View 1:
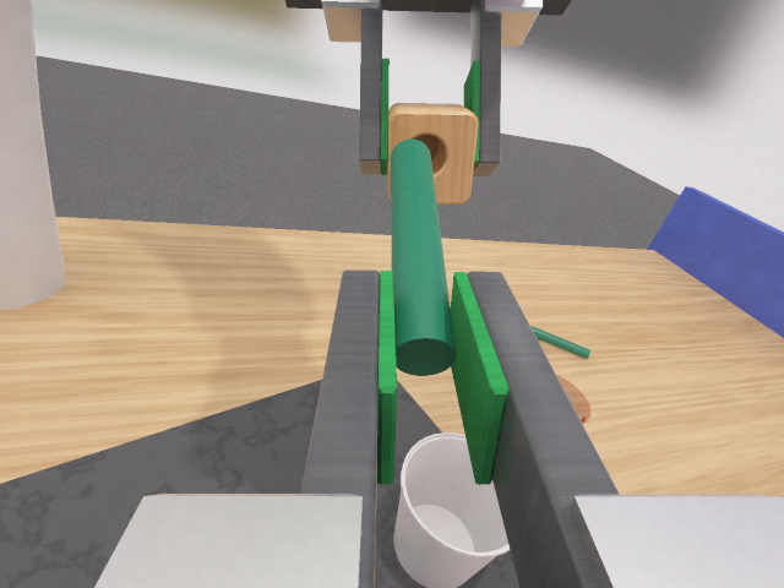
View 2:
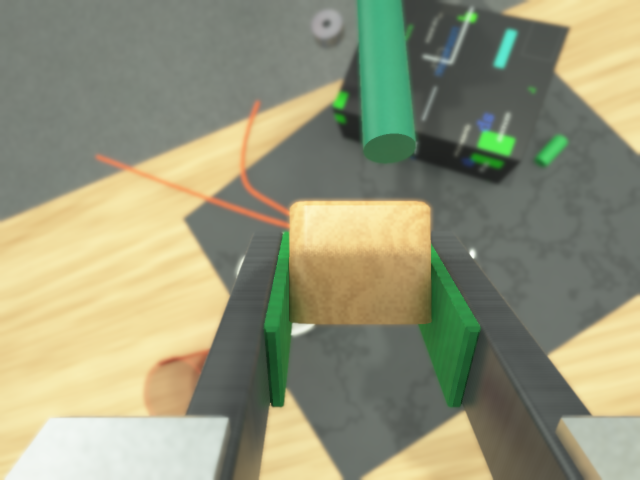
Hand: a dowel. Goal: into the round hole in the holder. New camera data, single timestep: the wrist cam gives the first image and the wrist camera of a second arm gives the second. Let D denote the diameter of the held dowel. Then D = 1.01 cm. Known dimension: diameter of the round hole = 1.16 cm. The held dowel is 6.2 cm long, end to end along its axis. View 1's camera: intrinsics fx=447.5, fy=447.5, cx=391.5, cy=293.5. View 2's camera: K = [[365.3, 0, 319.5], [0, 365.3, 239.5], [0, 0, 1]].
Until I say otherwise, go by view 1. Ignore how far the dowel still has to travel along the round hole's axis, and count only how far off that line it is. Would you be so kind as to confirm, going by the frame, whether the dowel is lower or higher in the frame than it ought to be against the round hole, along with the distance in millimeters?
Higher, 2 mm
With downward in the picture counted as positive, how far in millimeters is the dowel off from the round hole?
-2 mm
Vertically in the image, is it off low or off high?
High
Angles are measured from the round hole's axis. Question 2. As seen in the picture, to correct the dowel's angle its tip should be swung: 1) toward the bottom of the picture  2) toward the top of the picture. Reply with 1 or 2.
1
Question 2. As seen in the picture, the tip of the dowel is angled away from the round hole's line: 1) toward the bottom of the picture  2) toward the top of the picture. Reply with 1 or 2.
2
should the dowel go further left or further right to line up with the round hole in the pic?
further right
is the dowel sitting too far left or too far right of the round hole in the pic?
too far left
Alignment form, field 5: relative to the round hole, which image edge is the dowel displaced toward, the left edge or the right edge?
Left edge
